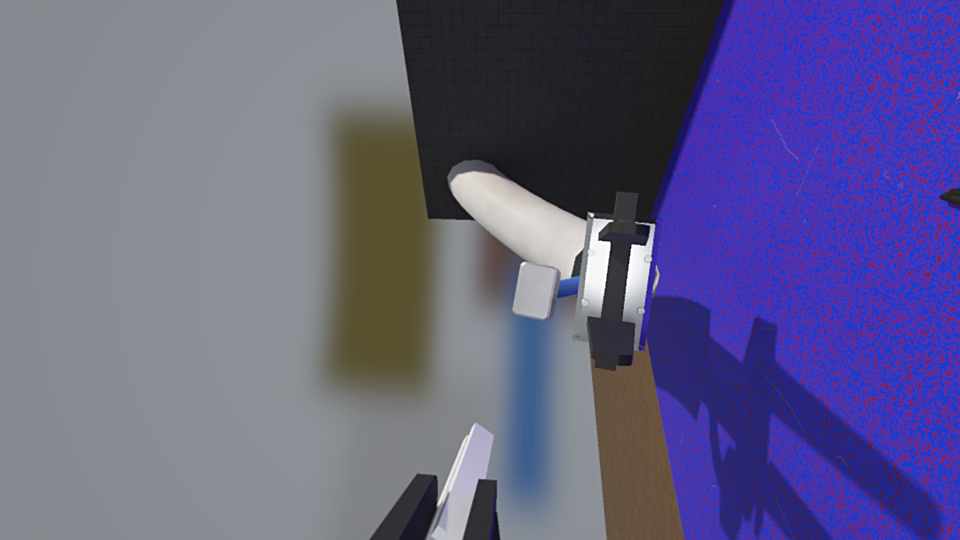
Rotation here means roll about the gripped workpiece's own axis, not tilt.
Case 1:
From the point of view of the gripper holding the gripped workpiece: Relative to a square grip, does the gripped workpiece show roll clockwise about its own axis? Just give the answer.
yes
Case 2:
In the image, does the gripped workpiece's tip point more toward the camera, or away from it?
away
